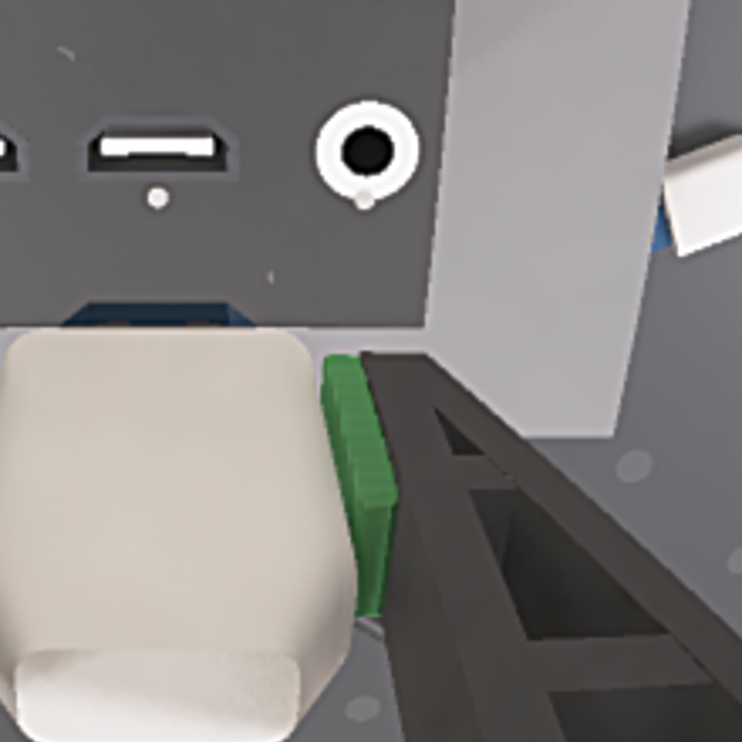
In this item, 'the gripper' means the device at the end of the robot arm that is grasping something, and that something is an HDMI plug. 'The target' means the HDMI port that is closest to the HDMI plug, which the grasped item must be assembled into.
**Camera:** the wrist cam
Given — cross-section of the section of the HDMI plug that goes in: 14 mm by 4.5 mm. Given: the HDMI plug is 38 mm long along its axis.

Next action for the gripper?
It's lined up and straight, so push it straight in.

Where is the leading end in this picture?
[157, 328]

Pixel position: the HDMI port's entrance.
[157, 148]

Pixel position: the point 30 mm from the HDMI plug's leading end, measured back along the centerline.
[157, 596]

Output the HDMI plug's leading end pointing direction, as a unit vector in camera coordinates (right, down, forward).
[0.00, -0.53, 0.85]

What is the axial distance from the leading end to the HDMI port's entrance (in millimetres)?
40.2 mm

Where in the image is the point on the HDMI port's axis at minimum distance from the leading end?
[157, 328]

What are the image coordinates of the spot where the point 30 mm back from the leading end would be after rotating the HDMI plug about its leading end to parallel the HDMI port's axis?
[157, 596]

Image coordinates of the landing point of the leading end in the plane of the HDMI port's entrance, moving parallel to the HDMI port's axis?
[157, 148]

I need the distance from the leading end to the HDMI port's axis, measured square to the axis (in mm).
0.0 mm
